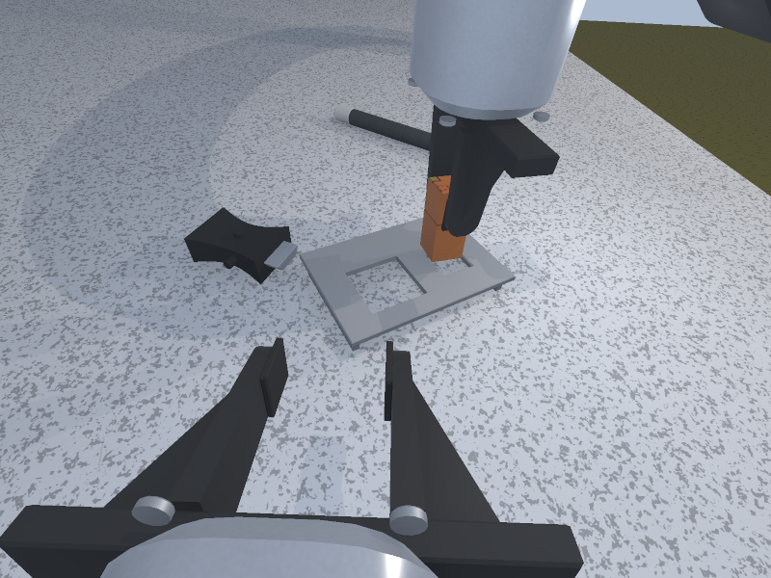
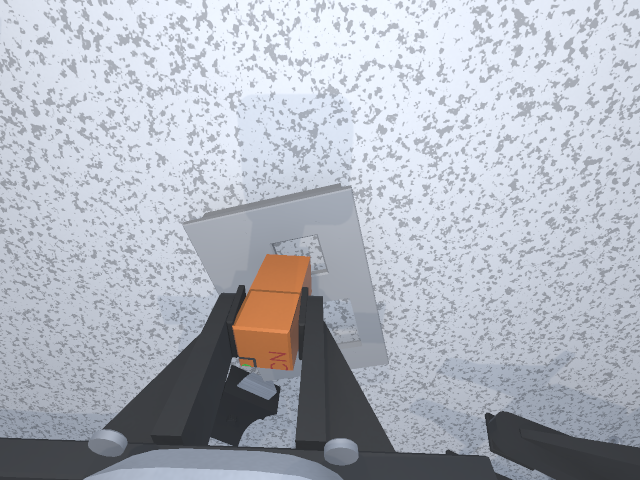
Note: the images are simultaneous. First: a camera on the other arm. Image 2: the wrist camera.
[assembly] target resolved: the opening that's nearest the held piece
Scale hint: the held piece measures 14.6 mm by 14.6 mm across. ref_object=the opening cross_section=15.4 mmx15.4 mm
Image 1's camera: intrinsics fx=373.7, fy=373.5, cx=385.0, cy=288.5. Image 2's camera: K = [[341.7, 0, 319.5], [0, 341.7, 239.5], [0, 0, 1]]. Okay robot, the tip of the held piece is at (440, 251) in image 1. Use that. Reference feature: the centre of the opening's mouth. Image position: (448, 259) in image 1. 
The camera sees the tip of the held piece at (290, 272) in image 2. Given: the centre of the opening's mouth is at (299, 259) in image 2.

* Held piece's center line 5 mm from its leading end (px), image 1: (441, 242)
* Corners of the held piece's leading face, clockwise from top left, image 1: (421, 245), (447, 242), (459, 258), (432, 262)
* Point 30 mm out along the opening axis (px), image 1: (461, 204)
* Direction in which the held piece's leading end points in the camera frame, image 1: [-0.04, 0.76, 0.65]
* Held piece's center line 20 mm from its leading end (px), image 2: (275, 313)
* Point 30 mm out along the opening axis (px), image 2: (291, 324)
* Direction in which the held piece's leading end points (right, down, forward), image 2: [0.13, -0.51, 0.85]
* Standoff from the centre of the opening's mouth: 0.003 m
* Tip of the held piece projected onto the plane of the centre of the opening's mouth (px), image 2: (290, 267)
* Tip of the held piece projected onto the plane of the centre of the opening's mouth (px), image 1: (439, 256)

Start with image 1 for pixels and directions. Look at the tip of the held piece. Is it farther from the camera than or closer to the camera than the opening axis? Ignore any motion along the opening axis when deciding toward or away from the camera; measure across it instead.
Farther

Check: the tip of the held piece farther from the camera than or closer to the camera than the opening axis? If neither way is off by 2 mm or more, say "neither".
neither

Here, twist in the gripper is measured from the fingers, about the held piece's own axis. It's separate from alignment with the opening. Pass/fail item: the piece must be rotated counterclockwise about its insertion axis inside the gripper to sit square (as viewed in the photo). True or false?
False

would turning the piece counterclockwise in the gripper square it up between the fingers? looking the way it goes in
no

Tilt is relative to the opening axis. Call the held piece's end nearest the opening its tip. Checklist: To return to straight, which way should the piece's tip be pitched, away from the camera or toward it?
The tip should be pitched 6° away from the camera.

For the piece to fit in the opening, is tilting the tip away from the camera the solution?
Yes

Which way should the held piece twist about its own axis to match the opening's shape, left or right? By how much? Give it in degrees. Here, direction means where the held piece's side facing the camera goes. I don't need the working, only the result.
13° right

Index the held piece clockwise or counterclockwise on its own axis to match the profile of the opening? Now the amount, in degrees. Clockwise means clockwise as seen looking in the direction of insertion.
13° counterclockwise

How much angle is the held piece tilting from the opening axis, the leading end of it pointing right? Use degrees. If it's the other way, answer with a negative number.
2
